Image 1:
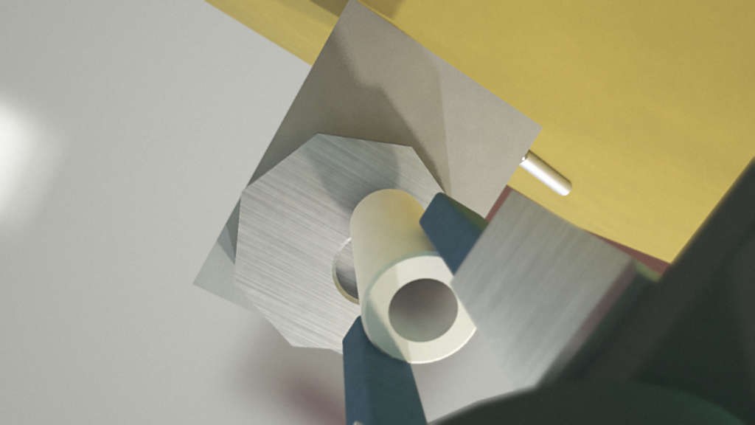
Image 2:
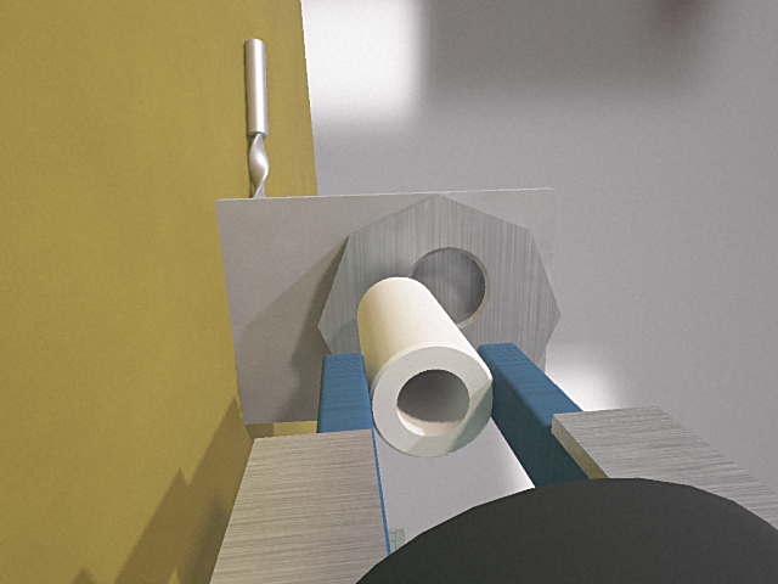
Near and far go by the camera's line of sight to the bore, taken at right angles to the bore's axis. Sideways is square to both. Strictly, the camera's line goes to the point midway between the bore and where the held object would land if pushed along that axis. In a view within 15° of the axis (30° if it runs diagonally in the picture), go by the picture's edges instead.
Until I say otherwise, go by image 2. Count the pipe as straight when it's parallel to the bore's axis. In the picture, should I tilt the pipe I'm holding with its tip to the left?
No
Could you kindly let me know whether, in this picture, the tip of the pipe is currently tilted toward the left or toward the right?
The tip is tilted toward the left.
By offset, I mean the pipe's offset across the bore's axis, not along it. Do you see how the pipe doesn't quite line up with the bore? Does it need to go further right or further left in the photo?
It needs to go further right.
